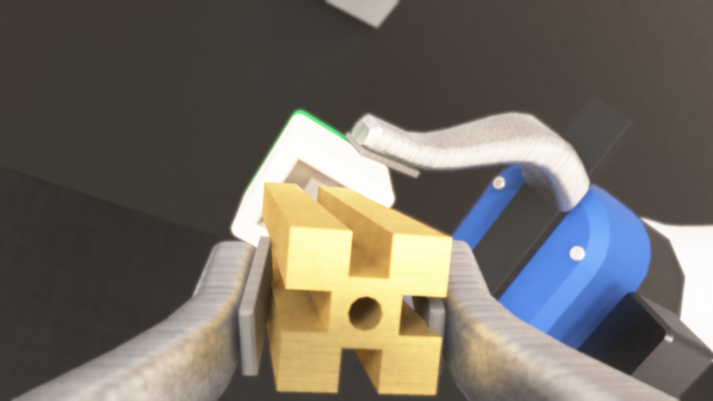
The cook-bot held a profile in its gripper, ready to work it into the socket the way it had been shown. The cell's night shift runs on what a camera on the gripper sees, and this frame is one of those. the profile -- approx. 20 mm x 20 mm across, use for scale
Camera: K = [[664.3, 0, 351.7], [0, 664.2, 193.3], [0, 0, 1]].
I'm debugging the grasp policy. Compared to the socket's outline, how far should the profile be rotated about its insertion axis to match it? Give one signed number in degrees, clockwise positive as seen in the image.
26°
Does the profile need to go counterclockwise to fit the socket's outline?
No
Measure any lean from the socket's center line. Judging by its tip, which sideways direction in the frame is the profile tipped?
Left
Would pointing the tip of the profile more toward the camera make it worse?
No
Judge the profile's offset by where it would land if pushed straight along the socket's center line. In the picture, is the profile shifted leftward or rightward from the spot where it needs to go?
It's shifted leftward.
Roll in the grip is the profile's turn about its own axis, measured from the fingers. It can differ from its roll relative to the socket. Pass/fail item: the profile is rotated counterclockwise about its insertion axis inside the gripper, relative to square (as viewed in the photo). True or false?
False
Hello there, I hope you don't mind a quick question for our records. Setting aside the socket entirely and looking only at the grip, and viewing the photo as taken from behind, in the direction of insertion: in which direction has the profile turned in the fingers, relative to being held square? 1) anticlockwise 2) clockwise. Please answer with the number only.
2
